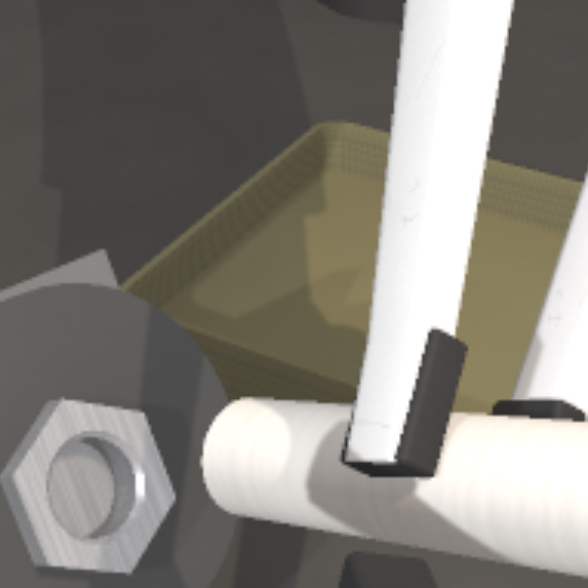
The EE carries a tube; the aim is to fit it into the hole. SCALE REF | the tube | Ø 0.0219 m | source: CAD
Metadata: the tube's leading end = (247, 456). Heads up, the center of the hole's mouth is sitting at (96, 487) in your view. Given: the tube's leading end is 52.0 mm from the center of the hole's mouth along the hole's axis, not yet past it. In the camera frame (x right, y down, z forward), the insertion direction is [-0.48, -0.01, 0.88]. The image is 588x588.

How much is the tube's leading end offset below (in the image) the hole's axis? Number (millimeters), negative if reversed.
-3.7
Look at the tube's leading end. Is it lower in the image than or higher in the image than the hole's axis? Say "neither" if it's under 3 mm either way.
higher
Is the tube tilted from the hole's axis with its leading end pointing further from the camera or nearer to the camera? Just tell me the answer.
nearer
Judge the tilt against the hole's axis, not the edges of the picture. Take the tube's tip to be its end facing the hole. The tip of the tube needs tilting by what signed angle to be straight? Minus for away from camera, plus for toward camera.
-4°
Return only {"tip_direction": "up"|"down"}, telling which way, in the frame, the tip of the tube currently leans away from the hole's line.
{"tip_direction": "up"}
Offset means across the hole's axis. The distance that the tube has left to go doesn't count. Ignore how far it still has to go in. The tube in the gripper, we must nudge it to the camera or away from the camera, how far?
To the camera, 2.3 mm.
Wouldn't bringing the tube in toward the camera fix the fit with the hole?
Yes
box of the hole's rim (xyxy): [52, 436, 139, 538]
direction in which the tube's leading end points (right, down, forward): [-0.55, -0.14, 0.82]
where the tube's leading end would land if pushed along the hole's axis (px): (104, 469)
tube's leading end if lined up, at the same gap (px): (239, 477)
